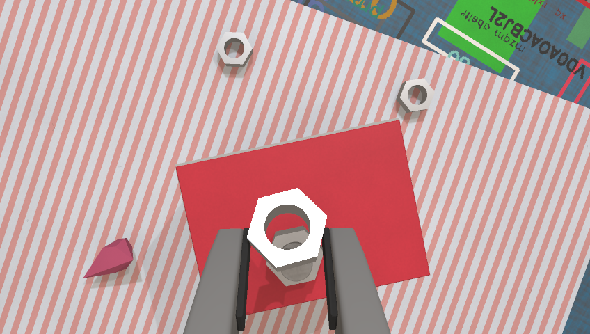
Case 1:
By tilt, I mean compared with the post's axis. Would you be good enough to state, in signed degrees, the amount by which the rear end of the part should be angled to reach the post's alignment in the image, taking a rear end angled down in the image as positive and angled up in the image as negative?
+21.9°
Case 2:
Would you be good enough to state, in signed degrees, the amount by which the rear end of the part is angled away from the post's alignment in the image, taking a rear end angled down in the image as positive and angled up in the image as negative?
-21.9°
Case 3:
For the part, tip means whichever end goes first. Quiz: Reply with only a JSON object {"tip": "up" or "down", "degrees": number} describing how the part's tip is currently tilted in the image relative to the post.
{"tip": "down", "degrees": 21.9}
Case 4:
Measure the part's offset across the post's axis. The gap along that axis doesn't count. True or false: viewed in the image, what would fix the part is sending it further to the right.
True
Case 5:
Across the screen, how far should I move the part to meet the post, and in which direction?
3 mm to the right
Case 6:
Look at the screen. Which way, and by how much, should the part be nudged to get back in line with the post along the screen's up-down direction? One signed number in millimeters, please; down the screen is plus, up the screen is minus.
+16 mm
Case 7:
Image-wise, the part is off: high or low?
High
